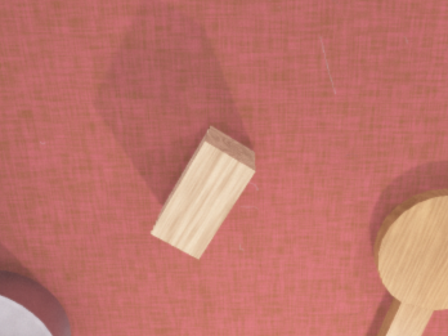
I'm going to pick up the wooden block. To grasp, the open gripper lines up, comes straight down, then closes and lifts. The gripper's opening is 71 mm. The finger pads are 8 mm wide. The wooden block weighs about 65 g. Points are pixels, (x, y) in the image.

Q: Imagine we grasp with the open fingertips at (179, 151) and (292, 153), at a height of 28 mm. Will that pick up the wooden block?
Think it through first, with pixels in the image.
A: Way in: clear.
The fingers overlap it by 18 mm from their tips.
They meet a corner or a slope.
That's too steep for friction to hold.
Answer: No.
